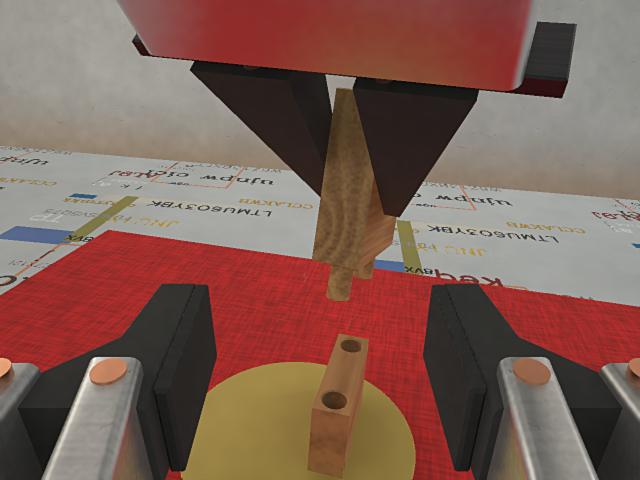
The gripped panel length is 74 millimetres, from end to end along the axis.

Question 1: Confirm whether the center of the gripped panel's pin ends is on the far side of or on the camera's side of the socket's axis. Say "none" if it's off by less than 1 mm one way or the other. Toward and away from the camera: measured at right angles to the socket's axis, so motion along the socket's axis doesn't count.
Far side
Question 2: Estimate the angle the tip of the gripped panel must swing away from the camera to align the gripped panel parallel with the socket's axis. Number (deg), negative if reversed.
+12
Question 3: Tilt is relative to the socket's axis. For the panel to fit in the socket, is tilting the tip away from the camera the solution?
Yes
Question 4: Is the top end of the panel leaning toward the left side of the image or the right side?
Right side
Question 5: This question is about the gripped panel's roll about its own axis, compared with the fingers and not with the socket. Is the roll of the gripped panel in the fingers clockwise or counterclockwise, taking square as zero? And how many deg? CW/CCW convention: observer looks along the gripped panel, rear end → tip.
0°
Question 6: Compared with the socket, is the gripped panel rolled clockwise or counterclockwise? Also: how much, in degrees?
7° clockwise
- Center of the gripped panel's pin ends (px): (351, 286)
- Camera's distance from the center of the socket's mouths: 20.8 cm
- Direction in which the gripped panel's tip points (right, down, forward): [-0.14, 0.97, 0.20]
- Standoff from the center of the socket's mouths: 32.9 mm
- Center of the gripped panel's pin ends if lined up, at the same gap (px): (350, 301)
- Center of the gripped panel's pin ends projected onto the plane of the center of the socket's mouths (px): (344, 353)
